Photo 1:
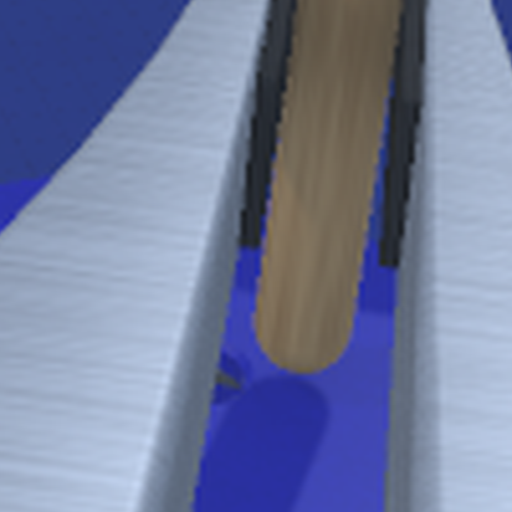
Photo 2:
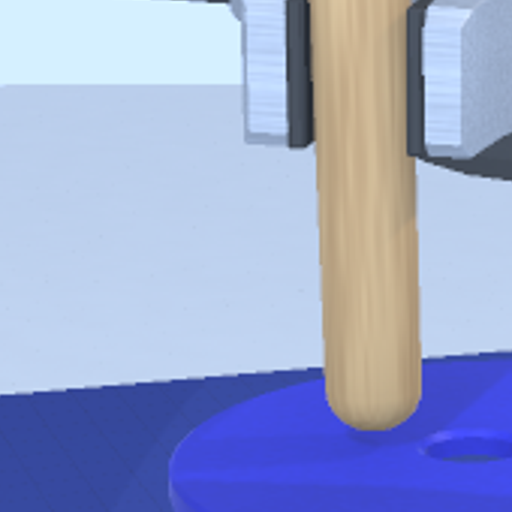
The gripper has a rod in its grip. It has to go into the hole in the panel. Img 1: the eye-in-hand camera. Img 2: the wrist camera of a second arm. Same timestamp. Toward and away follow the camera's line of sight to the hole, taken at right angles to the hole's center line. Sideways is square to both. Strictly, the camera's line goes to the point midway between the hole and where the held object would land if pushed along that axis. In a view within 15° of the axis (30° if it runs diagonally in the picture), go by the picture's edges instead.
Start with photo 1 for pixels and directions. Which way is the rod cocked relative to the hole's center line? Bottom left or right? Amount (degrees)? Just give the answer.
1° left
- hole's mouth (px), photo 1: (195, 369)
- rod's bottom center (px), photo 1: (297, 363)
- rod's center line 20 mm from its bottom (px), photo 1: (328, 149)
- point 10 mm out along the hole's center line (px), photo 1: (205, 264)
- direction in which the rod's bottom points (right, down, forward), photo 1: [-0.12, 0.94, 0.33]
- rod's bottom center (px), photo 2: (375, 428)
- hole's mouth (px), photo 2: (472, 445)
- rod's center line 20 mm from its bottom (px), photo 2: (368, 216)
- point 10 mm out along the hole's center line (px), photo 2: (473, 342)
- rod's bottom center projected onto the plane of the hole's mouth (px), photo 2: (375, 444)
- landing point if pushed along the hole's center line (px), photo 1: (295, 379)
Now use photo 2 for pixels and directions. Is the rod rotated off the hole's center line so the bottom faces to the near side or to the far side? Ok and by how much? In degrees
0°
